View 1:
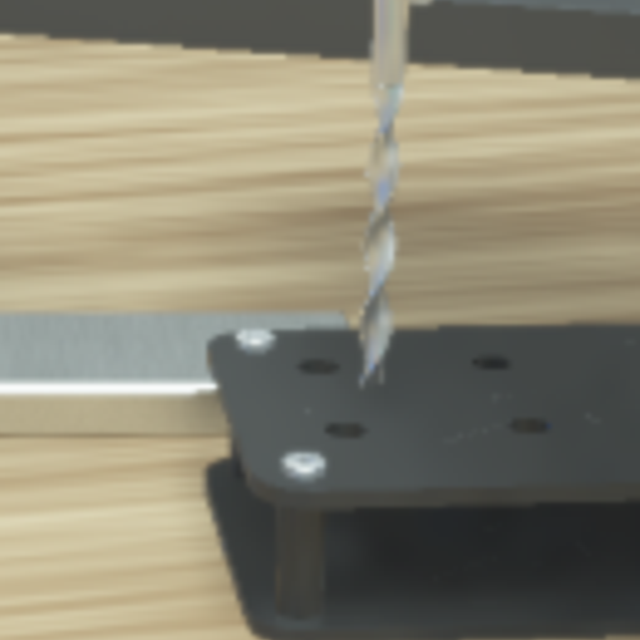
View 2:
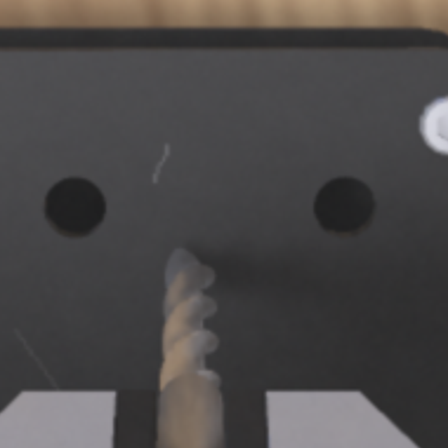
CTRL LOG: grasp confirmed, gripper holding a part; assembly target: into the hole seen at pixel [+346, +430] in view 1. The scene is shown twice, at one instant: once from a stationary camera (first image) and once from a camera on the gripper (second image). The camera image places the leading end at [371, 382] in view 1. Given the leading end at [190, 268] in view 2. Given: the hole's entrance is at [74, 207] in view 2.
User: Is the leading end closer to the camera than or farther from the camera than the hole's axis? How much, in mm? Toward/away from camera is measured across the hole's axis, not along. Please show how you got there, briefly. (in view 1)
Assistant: Leading end at [371, 382], hole at [346, 430]
Gap along the axis ≈ 2.2 mm
Pushed straight in, it lands at [371, 401]
Its miss has a component of 29.5 px farther from the camera
Scale that way ≈ 3.22 px/mm
Offset = 29.5 / 3.22 = 9.2 mm
Answer: Farther, 9.2 mm
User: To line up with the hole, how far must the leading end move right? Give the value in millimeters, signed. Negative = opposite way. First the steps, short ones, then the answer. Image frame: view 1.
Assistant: Leading end at [371, 382], hole at [346, 430]
Gap along the axis ≈ 2.2 mm
Pushed straight in, it lands at [371, 401]
Its miss has a component of 23.8 px right
Scale that way ≈ 9.2 px/mm
Offset = 23.8 / 9.2 = 2.6 mm
Answer: -2.6
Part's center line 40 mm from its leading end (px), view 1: [390, 29]
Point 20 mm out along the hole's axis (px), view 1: [352, 252]
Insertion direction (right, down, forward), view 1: [-0.04, 0.97, 0.23]
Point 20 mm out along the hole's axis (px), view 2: [58, 265]
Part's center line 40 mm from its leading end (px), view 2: [190, 433]
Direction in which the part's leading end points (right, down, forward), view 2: [0.00, -0.13, 0.99]
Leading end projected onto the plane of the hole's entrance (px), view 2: [190, 261]
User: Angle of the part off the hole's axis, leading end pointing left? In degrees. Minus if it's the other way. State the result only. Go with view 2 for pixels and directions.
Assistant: 0
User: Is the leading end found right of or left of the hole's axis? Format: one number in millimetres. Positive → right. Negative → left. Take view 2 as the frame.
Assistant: 8.6
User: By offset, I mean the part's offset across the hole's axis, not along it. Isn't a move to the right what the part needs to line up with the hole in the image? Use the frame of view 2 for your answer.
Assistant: No
